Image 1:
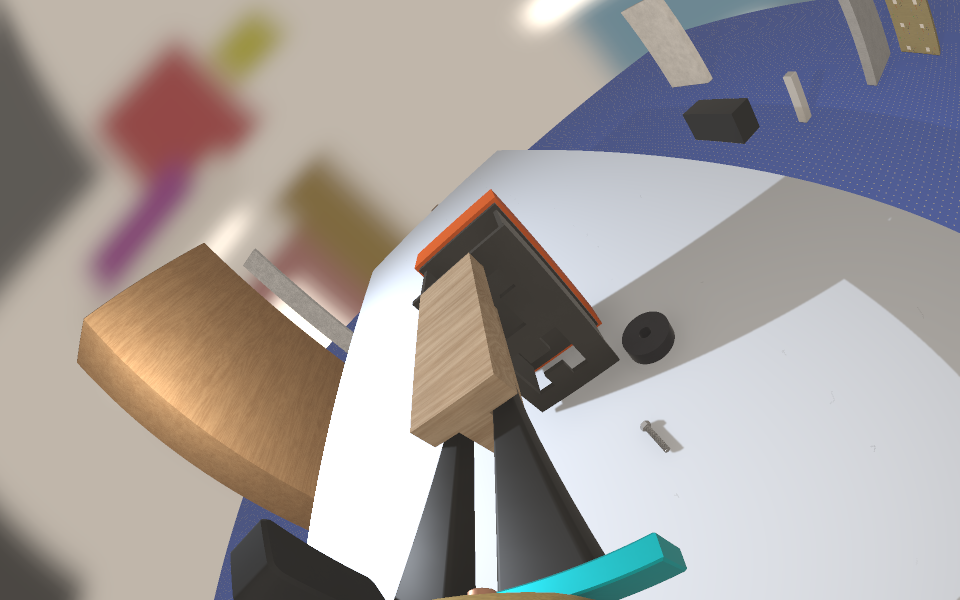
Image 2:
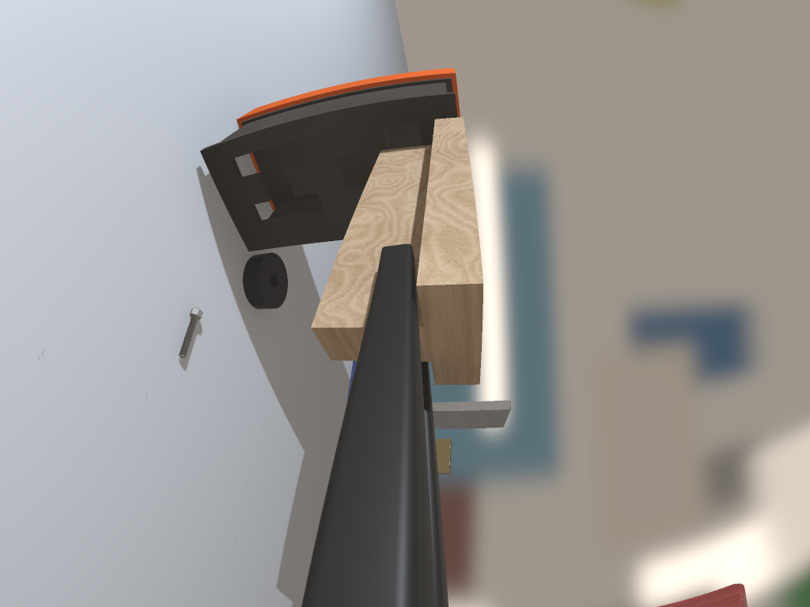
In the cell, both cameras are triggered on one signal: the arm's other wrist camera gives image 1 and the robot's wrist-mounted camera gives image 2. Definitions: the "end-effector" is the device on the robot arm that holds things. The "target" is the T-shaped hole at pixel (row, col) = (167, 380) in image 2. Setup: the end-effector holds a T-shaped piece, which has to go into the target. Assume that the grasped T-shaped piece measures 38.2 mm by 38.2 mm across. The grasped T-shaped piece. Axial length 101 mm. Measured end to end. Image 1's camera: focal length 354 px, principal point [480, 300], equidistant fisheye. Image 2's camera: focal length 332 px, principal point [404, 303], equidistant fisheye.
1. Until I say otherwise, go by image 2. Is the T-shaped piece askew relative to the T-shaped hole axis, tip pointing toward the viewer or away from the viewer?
toward
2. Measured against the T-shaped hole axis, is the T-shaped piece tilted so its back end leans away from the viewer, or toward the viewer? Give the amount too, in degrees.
2° away
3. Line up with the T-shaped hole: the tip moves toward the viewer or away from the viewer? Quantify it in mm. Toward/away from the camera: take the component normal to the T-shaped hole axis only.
11.3 mm away
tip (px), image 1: [466, 295]
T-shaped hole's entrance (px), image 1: [494, 312]
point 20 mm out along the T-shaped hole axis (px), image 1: [497, 330]
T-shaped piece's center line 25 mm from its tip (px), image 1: [470, 318]
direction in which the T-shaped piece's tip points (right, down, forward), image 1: [-0.10, -0.48, 0.87]
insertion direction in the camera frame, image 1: [-0.07, -0.49, 0.87]
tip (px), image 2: [424, 159]
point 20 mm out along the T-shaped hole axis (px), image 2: [373, 185]
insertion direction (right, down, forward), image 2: [0.09, -0.73, 0.68]
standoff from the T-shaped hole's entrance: 3.4 mm
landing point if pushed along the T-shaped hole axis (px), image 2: [424, 156]
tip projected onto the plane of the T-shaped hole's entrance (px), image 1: [466, 293]
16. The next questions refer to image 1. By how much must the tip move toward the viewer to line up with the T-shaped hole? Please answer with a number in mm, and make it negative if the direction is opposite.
-16.1
